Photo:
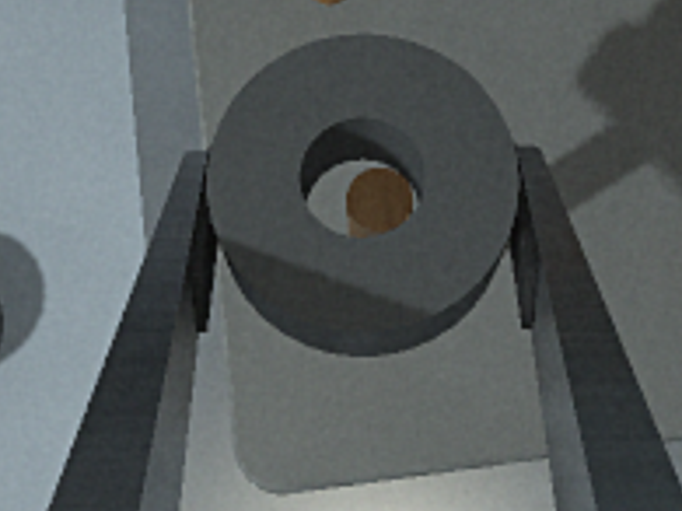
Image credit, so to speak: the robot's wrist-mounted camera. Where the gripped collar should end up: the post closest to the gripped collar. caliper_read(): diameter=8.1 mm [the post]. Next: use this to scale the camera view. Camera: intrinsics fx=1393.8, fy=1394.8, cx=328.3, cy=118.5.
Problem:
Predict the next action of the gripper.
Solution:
Move the gripped collar 2.0 mm to the right and 2.6 mm away from the viewer. Then push it straight on.

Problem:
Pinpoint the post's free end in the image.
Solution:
[379, 198]

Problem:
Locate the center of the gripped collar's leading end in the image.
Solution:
[362, 214]

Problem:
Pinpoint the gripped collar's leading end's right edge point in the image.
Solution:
[506, 215]

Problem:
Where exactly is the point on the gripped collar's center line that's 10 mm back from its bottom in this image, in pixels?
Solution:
[362, 189]

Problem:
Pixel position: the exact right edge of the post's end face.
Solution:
[413, 199]

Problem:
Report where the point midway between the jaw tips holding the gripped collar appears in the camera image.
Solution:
[362, 170]

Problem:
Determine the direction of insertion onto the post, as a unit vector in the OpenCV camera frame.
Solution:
[0.03, 0.35, 0.94]

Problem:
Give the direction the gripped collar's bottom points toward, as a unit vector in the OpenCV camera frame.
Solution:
[0.02, 0.35, 0.94]

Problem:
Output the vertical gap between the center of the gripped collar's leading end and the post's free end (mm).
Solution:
2.1

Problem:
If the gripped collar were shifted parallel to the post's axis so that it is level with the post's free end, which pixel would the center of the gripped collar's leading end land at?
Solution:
[362, 219]

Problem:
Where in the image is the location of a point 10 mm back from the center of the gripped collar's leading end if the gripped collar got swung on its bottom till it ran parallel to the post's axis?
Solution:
[362, 189]

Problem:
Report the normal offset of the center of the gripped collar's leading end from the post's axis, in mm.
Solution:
3.3
